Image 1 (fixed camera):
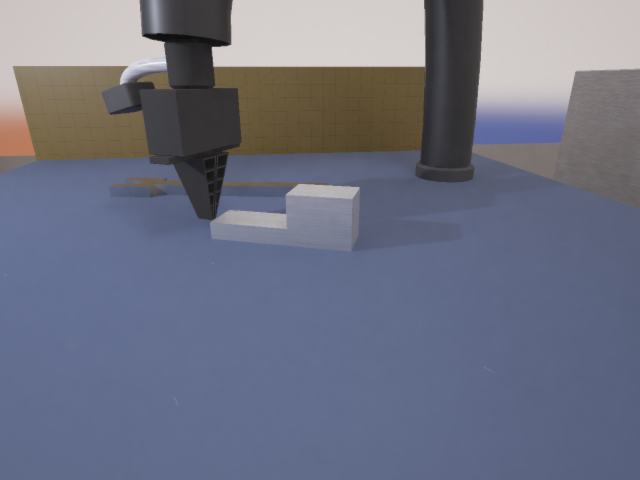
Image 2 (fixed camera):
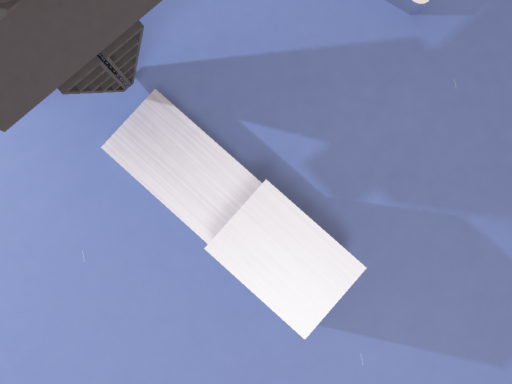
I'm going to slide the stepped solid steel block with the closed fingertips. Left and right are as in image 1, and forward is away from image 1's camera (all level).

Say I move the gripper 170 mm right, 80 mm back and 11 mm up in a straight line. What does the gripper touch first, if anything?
The stepped solid steel block
